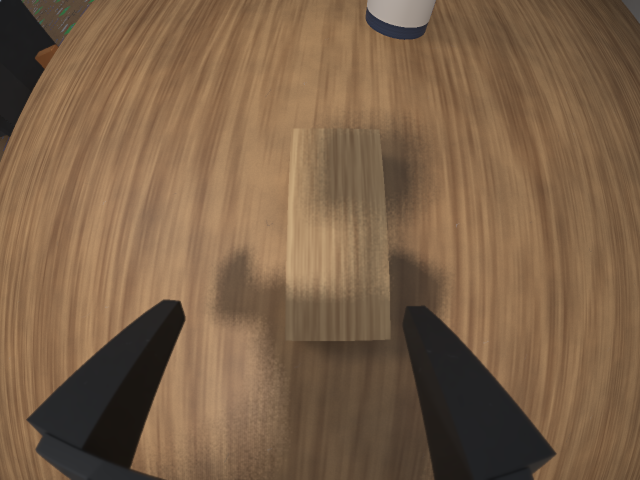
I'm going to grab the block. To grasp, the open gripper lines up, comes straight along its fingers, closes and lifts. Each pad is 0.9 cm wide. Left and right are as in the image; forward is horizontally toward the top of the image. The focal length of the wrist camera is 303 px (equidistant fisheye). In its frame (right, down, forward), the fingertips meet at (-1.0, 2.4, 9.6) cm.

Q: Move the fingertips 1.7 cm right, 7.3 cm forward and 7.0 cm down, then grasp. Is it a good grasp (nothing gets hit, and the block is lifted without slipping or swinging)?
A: Yes

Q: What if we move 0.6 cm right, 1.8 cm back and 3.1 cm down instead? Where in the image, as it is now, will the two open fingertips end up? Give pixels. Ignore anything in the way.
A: (225, 350) and (398, 353)

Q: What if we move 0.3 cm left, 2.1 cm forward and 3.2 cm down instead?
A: (209, 264) and (376, 267)

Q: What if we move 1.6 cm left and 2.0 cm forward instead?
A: (149, 252) and (355, 256)

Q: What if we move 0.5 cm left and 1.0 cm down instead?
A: (183, 308) and (384, 315)
